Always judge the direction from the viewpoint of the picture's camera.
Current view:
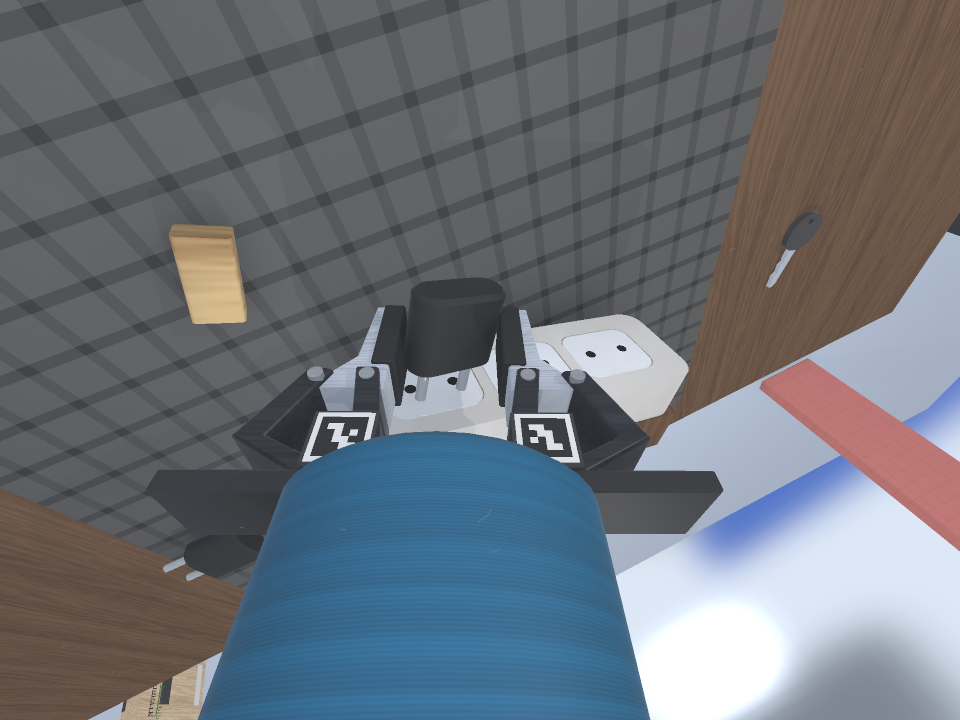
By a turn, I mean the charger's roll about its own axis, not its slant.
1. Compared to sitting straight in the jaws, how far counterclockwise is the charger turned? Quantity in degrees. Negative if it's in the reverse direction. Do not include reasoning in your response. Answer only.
32
